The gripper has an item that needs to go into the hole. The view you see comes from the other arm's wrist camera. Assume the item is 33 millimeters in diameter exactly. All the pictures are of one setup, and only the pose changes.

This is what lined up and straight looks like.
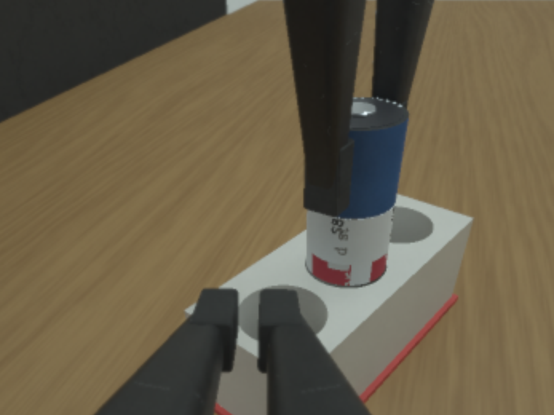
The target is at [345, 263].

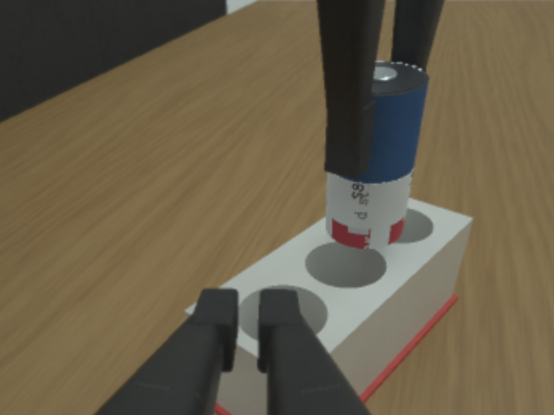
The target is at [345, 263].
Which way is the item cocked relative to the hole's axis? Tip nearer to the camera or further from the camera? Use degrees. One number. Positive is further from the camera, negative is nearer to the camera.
4
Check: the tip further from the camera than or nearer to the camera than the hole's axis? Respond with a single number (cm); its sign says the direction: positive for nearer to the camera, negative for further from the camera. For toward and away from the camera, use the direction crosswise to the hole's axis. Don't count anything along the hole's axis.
-1.66
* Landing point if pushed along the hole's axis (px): [362, 242]

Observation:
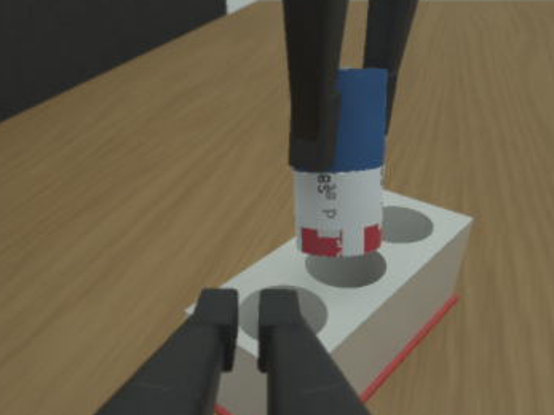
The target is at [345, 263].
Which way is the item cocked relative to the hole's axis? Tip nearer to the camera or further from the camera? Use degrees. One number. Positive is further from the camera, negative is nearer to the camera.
-17
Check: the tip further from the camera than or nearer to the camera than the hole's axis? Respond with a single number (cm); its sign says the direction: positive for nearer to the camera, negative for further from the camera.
0.58
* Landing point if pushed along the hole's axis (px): [336, 270]

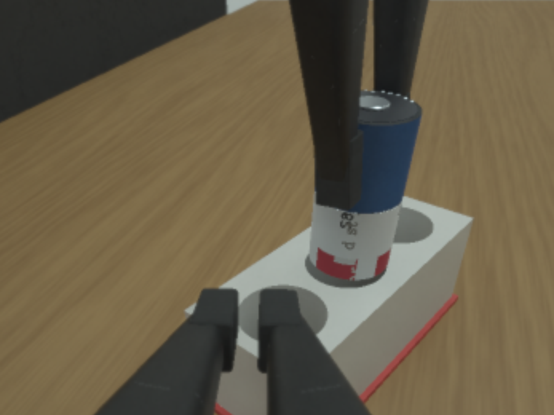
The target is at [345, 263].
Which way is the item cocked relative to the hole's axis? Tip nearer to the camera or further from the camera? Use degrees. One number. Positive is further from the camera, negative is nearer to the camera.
1
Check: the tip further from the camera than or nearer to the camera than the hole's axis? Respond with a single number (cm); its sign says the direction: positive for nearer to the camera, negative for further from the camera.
-0.20
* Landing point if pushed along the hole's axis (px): [347, 260]

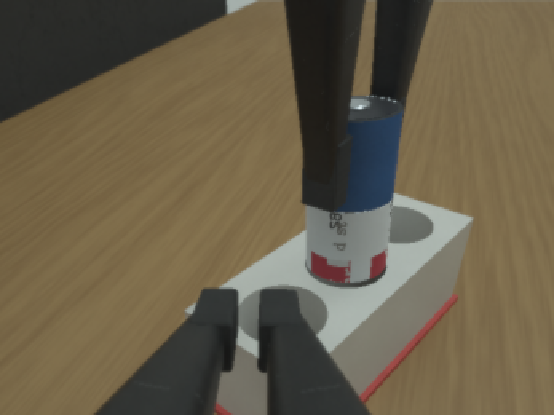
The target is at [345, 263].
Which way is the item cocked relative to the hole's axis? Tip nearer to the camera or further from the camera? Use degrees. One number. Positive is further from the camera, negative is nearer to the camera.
-3
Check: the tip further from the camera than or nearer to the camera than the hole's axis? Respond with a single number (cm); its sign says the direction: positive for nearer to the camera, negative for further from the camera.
0.00
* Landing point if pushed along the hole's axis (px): [345, 263]

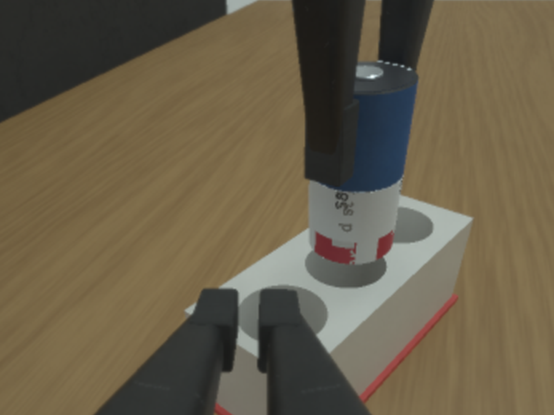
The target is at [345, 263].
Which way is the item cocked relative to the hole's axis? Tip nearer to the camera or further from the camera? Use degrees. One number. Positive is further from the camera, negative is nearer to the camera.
2
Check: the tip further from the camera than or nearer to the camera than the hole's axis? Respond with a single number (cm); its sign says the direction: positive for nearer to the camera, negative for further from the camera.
0.18
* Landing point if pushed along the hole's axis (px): [347, 266]

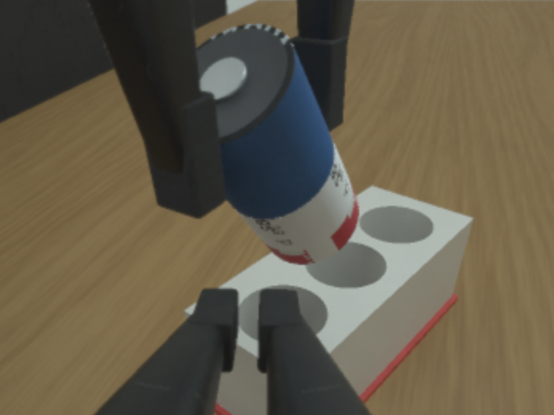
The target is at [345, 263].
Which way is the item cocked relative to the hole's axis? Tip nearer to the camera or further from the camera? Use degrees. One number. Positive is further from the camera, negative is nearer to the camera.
30
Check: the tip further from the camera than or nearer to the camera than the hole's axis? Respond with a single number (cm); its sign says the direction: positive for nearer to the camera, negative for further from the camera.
2.66
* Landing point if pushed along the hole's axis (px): [308, 302]

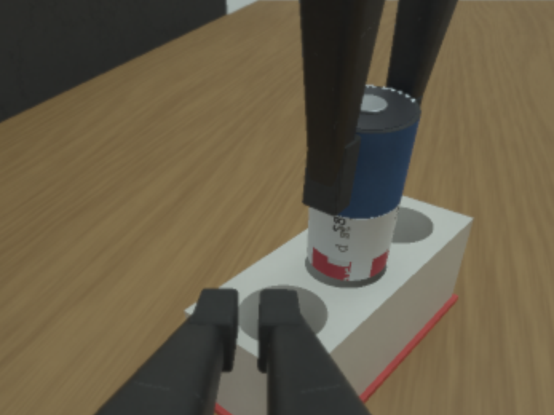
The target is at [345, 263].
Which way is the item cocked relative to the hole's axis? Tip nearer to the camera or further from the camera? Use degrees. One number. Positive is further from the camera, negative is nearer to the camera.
7
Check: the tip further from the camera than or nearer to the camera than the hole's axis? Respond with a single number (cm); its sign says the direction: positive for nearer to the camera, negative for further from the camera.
0.01
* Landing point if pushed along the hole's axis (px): [345, 263]
